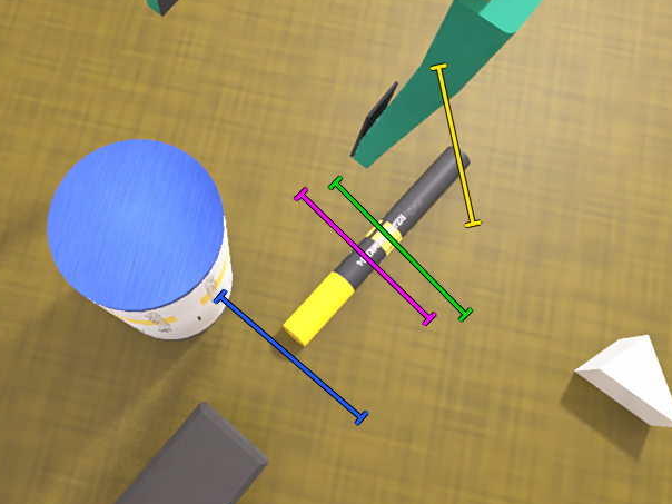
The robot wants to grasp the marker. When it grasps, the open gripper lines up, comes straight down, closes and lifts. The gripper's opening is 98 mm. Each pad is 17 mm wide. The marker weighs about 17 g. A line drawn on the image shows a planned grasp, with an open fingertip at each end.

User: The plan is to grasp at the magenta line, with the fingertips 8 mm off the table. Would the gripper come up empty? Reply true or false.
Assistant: false
